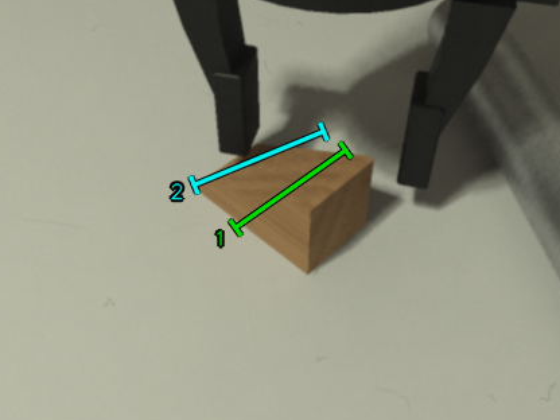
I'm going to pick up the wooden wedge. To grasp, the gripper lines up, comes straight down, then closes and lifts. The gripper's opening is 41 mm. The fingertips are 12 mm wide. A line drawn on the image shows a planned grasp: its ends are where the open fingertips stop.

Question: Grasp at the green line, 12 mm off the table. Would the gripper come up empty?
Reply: No.
